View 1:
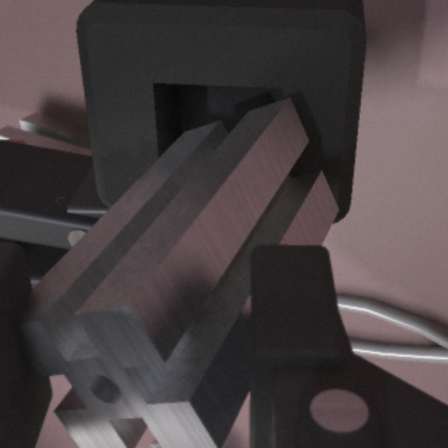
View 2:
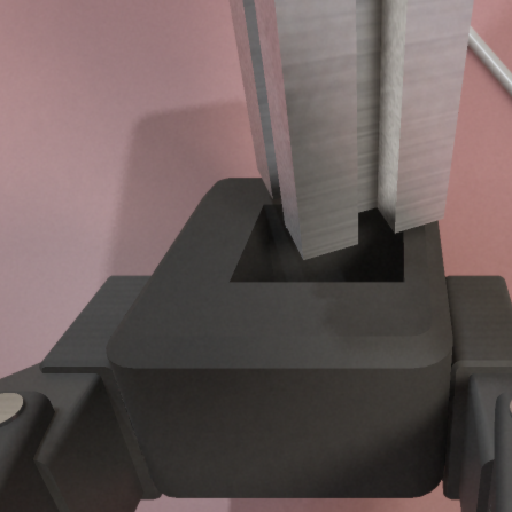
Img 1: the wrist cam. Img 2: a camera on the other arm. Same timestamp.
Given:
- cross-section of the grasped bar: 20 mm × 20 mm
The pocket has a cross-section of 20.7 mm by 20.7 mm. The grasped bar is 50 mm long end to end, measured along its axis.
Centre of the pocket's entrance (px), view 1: (218, 145)
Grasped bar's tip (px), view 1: (260, 170)
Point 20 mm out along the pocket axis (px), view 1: (198, 207)
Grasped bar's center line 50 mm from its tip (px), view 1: (104, 389)
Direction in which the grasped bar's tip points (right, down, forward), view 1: [0.36, -0.55, 0.75]
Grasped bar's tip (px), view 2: (347, 193)
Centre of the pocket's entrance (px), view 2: (326, 238)
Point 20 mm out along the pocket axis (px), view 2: (313, 86)
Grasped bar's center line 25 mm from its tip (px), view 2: (342, 14)
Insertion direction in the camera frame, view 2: [0.00, 0.84, 0.55]
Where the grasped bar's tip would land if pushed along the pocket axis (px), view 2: (348, 213)
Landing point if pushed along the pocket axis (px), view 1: (262, 161)
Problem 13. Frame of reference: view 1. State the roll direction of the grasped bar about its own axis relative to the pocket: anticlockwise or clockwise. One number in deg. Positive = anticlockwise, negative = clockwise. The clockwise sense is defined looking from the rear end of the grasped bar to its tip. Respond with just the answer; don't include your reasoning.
26
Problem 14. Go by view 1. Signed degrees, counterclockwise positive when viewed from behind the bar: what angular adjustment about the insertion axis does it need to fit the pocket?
-26
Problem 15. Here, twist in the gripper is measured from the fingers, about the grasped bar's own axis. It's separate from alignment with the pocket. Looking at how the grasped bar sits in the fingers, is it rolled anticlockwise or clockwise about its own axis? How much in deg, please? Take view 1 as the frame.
Anticlockwise, 27°
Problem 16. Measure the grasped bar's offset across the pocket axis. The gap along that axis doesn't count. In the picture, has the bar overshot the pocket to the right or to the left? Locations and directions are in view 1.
It has overshot to the right.
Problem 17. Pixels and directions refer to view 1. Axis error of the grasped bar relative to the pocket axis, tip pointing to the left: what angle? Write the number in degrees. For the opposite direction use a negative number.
-13
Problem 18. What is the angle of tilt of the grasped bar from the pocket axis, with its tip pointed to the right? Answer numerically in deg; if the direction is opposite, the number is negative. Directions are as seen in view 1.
13
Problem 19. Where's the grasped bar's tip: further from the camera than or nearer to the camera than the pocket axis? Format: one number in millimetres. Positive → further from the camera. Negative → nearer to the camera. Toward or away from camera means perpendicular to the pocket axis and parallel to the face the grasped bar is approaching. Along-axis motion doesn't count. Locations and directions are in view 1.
0.7
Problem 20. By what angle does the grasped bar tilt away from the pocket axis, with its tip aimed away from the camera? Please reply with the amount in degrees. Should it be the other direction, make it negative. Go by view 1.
-6
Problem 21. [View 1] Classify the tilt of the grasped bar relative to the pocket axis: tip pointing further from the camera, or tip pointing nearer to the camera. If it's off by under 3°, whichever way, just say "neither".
Nearer
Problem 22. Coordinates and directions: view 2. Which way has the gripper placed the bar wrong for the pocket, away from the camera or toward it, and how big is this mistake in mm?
Away from the camera, 7.0 mm.
